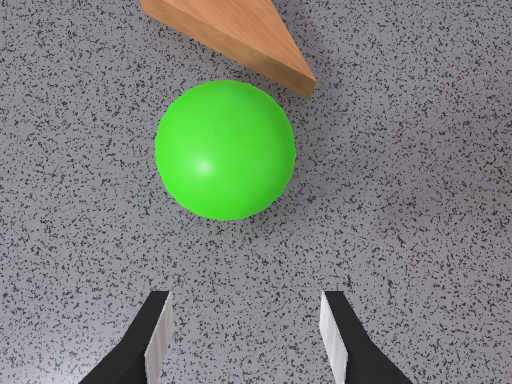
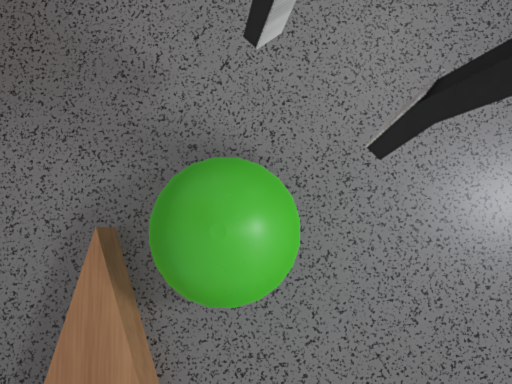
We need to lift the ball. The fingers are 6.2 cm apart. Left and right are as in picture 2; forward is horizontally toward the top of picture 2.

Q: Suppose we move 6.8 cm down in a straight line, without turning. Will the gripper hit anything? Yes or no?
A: Yes
